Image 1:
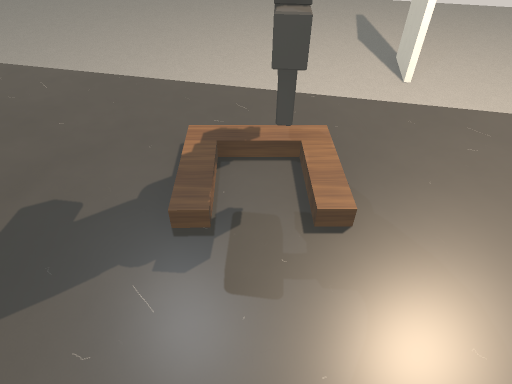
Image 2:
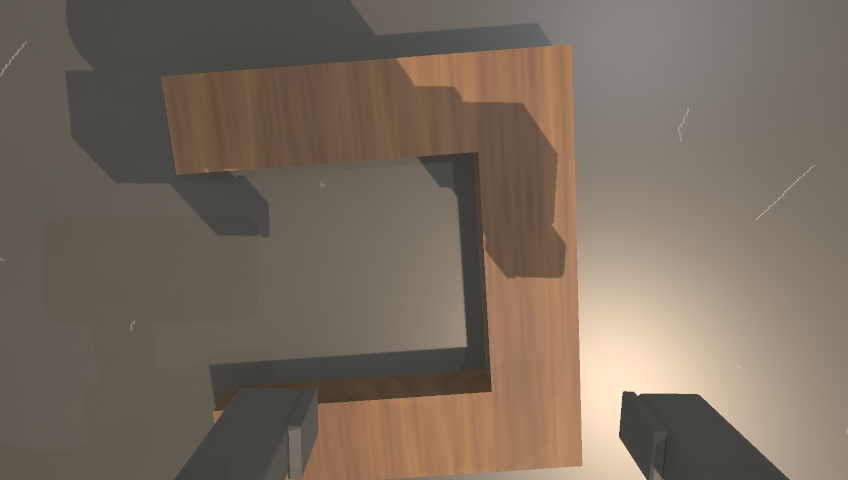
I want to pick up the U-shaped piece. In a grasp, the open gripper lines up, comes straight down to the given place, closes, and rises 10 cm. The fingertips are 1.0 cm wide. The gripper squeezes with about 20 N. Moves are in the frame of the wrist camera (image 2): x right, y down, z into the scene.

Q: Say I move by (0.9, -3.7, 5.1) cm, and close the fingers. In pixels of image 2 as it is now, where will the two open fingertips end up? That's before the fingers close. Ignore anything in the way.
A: (382, 231) and (590, 234)

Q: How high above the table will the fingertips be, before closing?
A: 0.3 cm

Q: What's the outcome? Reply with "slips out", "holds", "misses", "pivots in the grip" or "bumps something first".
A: holds
